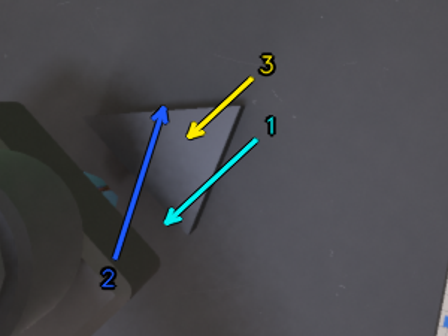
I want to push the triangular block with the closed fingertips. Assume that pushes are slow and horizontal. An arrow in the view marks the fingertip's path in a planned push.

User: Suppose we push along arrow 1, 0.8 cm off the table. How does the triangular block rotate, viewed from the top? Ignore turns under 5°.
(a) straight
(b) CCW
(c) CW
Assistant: c
